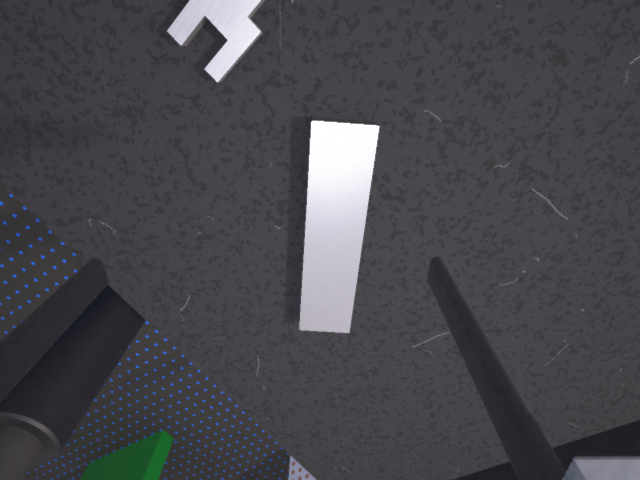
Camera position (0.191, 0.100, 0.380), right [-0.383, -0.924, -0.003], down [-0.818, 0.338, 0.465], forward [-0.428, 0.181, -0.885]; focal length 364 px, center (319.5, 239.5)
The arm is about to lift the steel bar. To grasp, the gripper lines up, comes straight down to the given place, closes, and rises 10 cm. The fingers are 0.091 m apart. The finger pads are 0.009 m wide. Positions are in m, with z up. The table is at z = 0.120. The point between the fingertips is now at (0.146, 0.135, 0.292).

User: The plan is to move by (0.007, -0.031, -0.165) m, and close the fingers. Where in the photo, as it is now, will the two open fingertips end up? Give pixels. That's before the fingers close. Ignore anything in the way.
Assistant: (267, 112) and (405, 111)

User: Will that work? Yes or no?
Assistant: No
